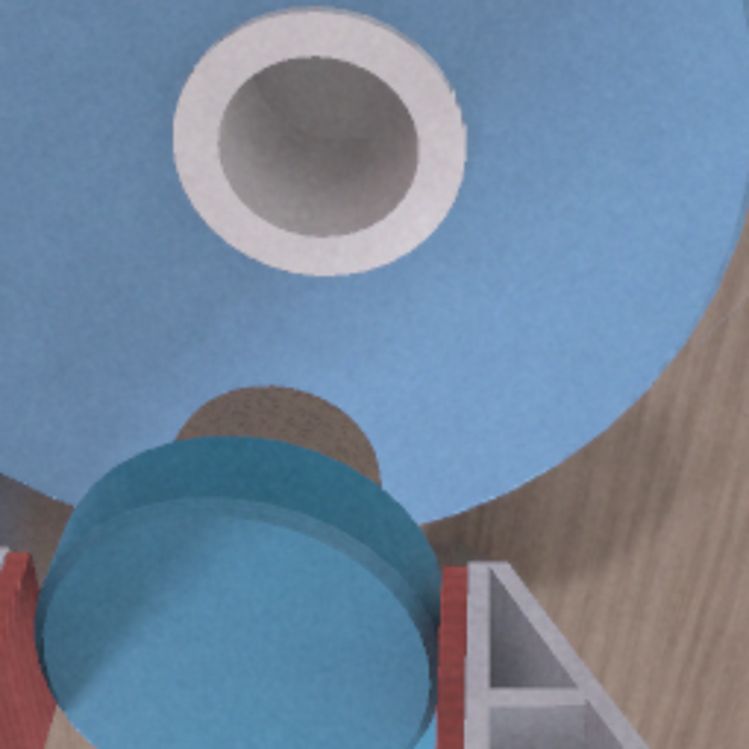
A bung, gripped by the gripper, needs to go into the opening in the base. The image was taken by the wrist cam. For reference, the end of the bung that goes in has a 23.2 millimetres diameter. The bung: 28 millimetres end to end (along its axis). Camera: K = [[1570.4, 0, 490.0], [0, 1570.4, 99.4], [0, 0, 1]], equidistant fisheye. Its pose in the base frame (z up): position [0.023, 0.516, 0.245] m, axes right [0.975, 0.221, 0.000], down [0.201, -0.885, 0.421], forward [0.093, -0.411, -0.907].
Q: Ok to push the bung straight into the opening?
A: No. Swing the bung's back end 5° to the far side, pivoting on its leading end. Move the bung 2.3 mm left and 7.3 mm to the near side. Then push it straight in.

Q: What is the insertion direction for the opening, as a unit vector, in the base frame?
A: [0.00, 0.00, -1.00]

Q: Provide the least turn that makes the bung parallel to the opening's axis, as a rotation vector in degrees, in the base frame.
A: [5, 1, 0]

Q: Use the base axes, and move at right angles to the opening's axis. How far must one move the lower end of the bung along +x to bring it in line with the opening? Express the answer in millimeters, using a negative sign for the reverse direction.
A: -2.3

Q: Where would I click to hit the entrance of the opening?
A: (317, 149)

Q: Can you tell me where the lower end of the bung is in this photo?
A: (275, 475)

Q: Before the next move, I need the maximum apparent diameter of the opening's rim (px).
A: 202 px

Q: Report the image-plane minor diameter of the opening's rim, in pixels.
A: 178 px

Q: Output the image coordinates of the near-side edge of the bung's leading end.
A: (292, 388)

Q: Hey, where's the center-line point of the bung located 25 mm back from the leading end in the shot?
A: (238, 648)

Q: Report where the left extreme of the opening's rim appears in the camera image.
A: (219, 128)

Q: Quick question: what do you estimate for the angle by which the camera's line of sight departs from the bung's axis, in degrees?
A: 35°

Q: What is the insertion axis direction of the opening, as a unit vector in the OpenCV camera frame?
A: [0.00, -0.42, 0.91]

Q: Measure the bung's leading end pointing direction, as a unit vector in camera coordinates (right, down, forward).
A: [0.00, -0.35, 0.94]

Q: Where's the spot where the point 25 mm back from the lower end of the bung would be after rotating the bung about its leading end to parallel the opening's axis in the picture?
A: (241, 666)

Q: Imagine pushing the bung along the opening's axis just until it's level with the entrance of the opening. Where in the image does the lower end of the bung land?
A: (325, 205)
